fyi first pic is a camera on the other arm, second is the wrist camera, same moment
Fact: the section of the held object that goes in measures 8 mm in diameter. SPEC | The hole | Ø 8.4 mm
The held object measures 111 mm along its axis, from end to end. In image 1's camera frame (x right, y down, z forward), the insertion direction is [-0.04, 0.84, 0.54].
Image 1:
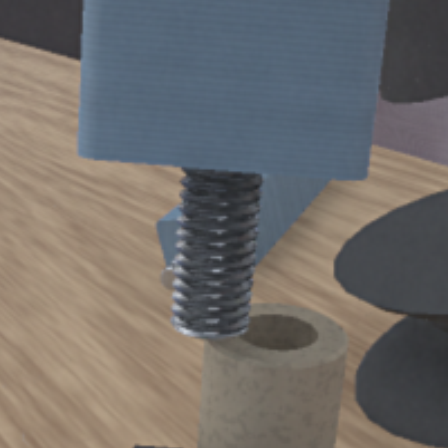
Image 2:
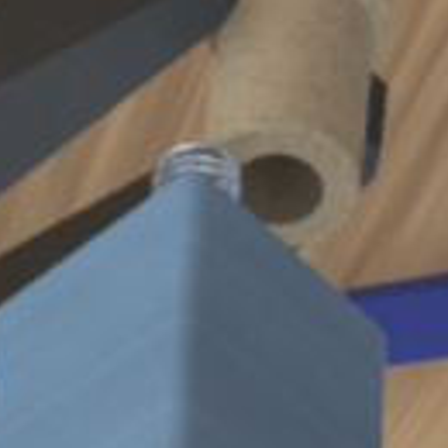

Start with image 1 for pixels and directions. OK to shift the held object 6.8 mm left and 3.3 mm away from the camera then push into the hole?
Not yet. That move goes the wrong way. Swing the held object's rear end 3.7° toward the camera, pivoting on its tip. Shift the held object 6.8 mm right and 3.3 mm away from the camera. Then guide it straight in.
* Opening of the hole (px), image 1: (277,331)
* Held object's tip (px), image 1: (209,326)
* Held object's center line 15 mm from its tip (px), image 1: (222,177)
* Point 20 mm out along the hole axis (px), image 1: (295,139)
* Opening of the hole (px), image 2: (277,190)
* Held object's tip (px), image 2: (198,175)
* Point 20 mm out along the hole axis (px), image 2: (256,356)
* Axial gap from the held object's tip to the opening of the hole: 1.7 mm
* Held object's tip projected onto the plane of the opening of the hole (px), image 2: (200,161)
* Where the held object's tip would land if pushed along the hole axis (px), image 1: (208,341)

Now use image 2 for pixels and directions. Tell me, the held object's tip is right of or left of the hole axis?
Left

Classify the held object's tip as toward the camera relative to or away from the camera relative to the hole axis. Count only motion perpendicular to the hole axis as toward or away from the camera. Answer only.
Toward
